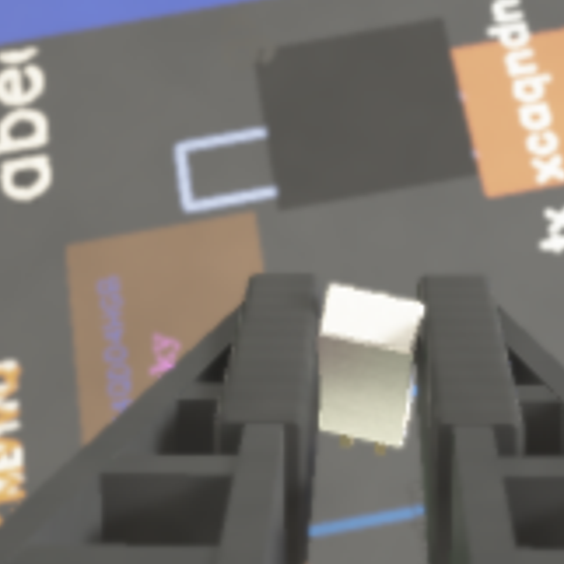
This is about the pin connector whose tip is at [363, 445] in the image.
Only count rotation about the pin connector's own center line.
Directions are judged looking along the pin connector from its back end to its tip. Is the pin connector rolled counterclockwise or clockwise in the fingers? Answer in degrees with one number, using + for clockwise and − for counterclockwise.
12
